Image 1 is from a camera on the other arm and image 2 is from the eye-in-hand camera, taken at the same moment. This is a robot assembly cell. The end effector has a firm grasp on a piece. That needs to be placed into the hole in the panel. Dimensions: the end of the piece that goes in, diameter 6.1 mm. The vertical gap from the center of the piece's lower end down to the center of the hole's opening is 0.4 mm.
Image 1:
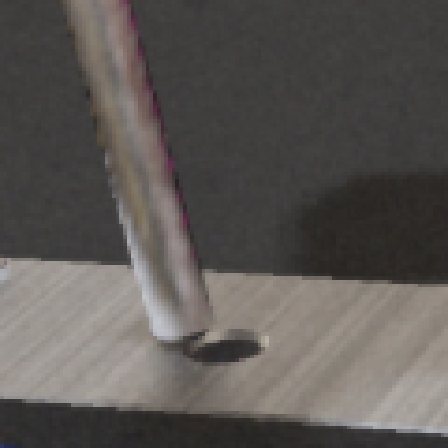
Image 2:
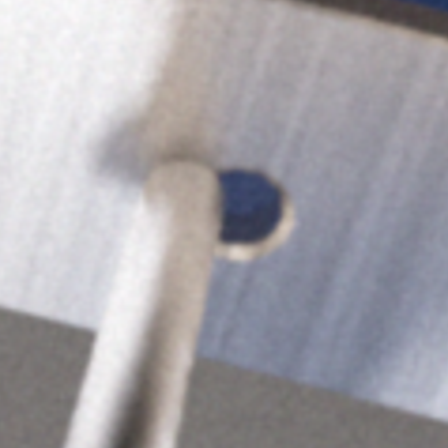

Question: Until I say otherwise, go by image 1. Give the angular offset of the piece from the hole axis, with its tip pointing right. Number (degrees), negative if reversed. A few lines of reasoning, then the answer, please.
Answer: Tip at (186, 335)
30 mm back along its center line: (99, 13)
If it were straight, that would be at (129, 15)
The difference has a component of 30.3 px left
At about 11.44 px/mm, that's 30.3 / 11.44 = 2.6 mm
Its rear end leans asin(2.6 / 30) = 5° that way, so its tip points right
Final answer: 5
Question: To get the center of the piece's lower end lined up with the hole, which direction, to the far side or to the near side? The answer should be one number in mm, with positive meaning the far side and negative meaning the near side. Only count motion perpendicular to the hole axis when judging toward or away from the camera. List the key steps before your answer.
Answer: Image 1: tip at (186, 335), hole at (225, 346)
Image 2: tip at (185, 192), hole at (239, 213)
Let g be the gap along the axis, d the offset away from image 1's camera, and s the offset to the right in image 1
s ≈ -3.5 mm
In image 1 it looks 1.5 mm out along the axis: 0.93 g + 0.38 d = 1.5
In image 2 it looks -1.6 mm out along the axis: 0.55 g - 0.82 d - 0.16 s = -1.6
Solving: g = 0.4 mm, d = 2.9 mm
Final answer: -2.9
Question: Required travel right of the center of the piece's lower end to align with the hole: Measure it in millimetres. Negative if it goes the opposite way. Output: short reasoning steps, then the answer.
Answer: Tip at (186, 335), hole at (225, 346)
Gap along the axis ≈ 0.4 mm
Pushed straight in, it lands at (187, 339)
Its miss has a component of 37.0 px left
Scale that way ≈ 10.56 px/mm
Offset = 37.0 / 10.56 = 3.5 mm
Final answer: 3.5
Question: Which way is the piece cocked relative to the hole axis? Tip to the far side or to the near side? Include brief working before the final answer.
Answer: If it were straight, the piece would be seen about 68° from end-on
It's seen about 73° from end-on
Its rear end leans 73 - 68 = 5° to the far side, so its tip points to the near side
Final answer: Near side
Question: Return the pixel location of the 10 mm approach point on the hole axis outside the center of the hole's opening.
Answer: (208, 245)
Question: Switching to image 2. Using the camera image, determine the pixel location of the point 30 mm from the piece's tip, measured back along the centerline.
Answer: (121, 440)
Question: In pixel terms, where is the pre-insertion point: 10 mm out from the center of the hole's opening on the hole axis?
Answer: (241, 293)
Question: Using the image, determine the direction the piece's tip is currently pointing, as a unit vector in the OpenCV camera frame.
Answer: [0.19, -0.33, 0.92]
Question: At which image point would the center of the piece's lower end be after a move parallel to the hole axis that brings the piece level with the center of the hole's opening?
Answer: (185, 189)
